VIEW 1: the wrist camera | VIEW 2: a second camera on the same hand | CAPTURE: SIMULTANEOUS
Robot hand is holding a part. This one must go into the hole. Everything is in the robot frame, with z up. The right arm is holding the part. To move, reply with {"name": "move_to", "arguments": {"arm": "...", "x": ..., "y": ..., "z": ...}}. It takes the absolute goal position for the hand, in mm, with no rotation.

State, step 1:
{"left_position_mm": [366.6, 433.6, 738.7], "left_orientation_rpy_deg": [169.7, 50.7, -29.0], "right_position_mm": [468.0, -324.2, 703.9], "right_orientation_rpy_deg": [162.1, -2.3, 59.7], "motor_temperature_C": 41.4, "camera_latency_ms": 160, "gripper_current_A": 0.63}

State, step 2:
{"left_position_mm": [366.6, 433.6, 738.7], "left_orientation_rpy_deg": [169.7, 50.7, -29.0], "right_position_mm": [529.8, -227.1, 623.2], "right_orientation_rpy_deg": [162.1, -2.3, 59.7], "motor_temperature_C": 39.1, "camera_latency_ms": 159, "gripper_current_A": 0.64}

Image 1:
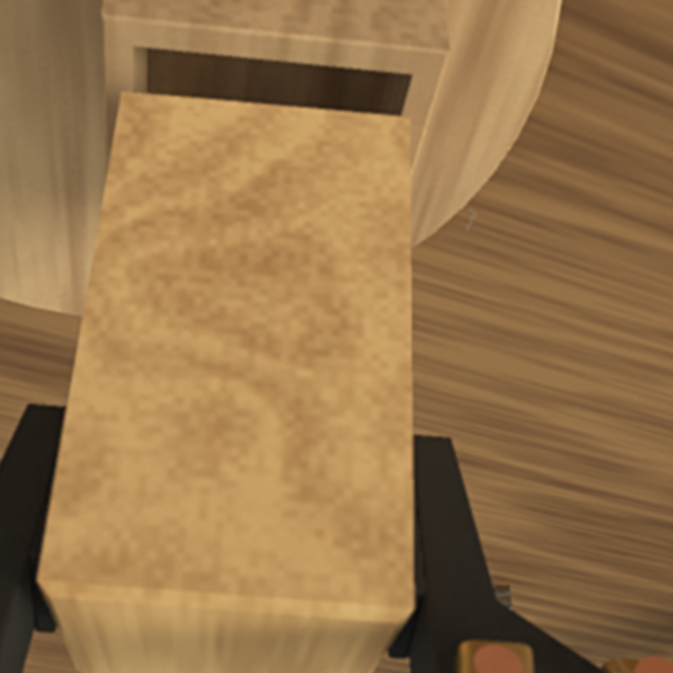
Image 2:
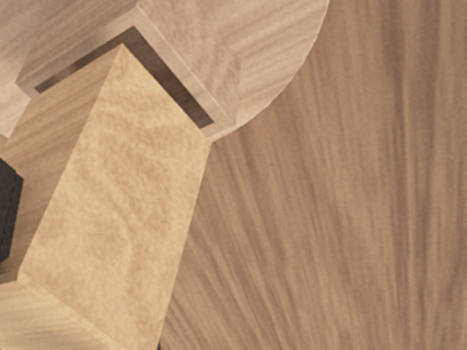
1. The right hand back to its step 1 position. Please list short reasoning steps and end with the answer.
Now at [529.8, -227.1, 623.2]
Move by [-61.8, -97.1, 80.7]
x: 529.8 - 61.8 = 468.0
y: -227.1 - 97.1 = -324.2
z: 623.2 + 80.7 = 703.9
So: {"name": "move_to", "arguments": {"arm": "right", "x": 468.0, "y": -324.2, "z": 703.9}}

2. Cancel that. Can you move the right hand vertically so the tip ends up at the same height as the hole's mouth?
{"name": "move_to", "arguments": {"arm": "right", "x": 529.8, "y": -227.1, "z": 618.1}}
